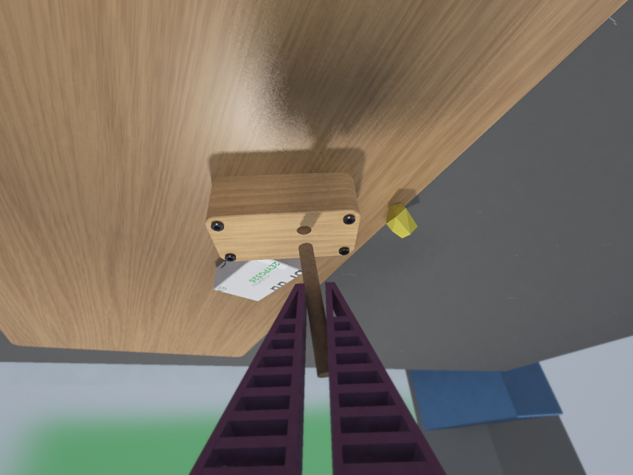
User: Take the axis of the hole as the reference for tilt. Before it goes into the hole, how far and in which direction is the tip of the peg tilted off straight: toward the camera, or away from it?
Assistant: 3° away from the camera
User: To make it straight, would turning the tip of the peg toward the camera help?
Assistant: Yes
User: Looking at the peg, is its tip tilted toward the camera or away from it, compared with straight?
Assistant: away
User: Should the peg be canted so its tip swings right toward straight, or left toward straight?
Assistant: Right
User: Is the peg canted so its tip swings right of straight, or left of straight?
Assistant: Left
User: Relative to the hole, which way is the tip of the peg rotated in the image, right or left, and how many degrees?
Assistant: Left, 5 degrees
